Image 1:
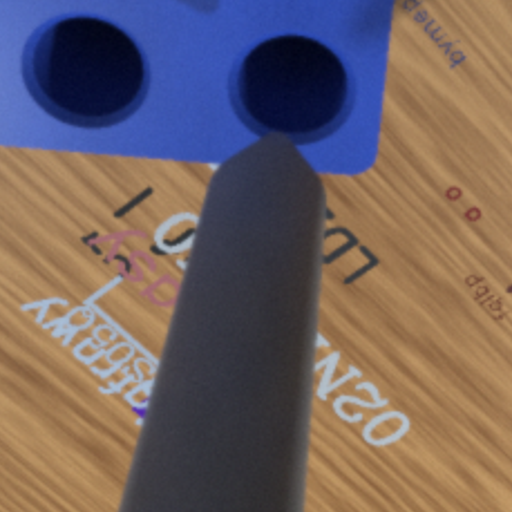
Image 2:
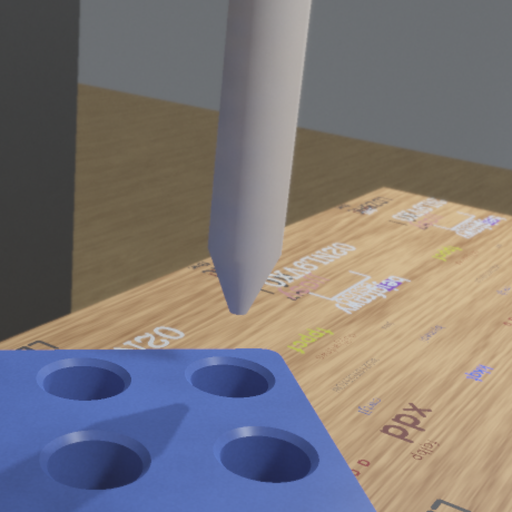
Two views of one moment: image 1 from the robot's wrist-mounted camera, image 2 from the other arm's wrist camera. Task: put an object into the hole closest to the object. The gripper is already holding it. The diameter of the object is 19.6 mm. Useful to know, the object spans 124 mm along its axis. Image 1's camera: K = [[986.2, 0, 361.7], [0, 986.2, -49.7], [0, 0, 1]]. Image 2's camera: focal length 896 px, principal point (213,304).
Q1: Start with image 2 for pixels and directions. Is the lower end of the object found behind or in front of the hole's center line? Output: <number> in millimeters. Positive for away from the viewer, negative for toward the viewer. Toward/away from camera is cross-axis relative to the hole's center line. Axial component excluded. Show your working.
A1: Image 2: tip at (238,311), hole at (230,376)
Image 1: tip at (276,143), hole at (291,89)
Let g be the gap along the axis, d the offset away from image 2's camera, and s the offset to the right in image 2
s ≈ 0.4 mm
In image 2 it looks 17.6 mm out along the axis: 0.9 g + 0.44 d = 17.6
In image 1 it looks -1.1 mm across the axis (right is positive): 0.98 d - 0.18 s = -1.1
Solving: g = 20.1 mm, d = -1.0 mm
Final answer: -1.0
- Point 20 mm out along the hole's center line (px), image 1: (282,142)
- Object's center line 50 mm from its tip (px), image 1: (241,344)
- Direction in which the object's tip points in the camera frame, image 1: [0.01, -0.34, 0.94]
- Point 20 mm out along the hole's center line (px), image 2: (236,310)
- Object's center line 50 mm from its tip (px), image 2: (257,127)
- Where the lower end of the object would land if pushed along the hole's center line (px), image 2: (231,378)
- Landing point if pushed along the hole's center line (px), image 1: (286,89)
